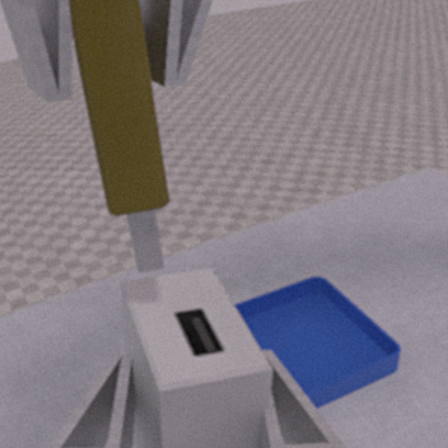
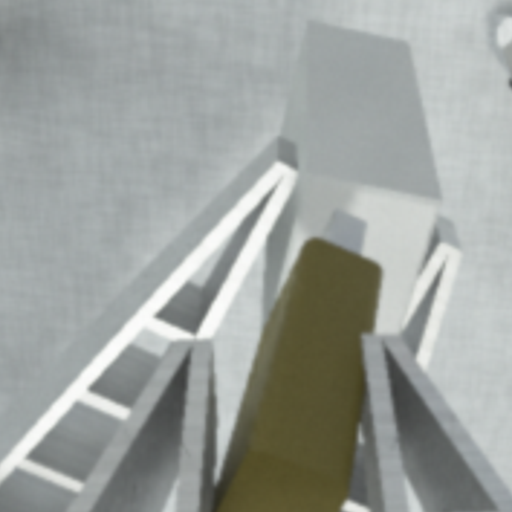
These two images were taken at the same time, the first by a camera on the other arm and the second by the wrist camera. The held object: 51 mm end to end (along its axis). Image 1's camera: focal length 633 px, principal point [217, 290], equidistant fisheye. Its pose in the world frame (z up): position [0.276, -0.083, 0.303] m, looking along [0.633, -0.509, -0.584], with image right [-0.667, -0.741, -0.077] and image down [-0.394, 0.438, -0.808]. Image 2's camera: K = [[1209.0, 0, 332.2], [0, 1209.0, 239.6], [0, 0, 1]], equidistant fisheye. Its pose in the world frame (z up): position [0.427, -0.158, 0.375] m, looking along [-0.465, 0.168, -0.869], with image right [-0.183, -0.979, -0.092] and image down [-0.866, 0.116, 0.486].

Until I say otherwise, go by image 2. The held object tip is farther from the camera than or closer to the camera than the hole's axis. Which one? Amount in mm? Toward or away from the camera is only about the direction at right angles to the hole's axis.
14 mm closer

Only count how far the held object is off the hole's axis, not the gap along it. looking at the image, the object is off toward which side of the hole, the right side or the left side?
the left side

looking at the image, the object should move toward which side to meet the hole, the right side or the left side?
the right side

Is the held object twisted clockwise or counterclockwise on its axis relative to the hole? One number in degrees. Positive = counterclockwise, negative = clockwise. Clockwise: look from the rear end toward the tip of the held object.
-9.3

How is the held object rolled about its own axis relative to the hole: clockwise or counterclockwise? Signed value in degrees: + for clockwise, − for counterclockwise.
9.3

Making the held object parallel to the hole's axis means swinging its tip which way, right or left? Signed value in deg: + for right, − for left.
-7.3

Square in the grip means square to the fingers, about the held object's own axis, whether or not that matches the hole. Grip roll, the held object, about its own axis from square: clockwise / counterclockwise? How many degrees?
22.7° clockwise

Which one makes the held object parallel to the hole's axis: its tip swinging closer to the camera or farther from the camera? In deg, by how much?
2.2° closer

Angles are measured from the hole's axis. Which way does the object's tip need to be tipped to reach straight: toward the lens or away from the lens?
Toward the lens, by 2.2°.
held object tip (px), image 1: [149, 253]
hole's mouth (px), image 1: [198, 331]
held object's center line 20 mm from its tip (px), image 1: [129, 147]
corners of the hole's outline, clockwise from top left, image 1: [174, 312], [201, 308], [224, 351], [194, 356]
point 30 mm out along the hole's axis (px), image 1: [200, 160]
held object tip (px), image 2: [333, 252]
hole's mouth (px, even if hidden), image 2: [344, 313]
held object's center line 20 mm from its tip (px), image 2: [313, 339]
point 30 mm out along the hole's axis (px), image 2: [351, 455]
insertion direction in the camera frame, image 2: [-0.02, -0.50, 0.87]
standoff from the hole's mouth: 8 mm
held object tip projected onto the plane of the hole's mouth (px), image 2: [331, 221]
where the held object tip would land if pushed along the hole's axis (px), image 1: [150, 292]

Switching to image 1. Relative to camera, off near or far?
Far

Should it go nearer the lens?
Yes
